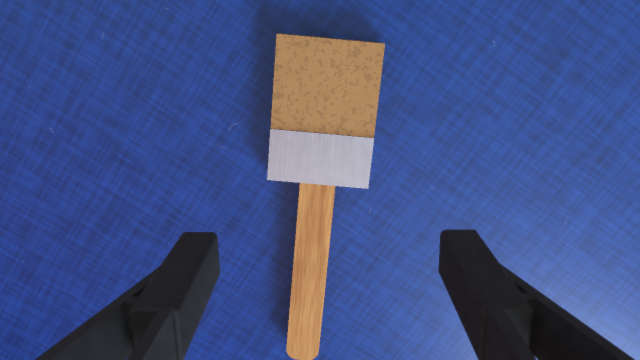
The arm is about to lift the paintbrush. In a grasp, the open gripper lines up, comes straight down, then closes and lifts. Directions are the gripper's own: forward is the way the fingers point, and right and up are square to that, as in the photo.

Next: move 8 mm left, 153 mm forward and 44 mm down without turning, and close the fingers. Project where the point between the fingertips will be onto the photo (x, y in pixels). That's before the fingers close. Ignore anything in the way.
[312, 210]

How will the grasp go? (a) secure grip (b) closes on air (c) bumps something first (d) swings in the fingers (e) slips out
a

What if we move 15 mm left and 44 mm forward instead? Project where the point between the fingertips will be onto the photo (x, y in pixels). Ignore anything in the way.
[278, 194]

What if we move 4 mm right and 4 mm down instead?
[345, 270]
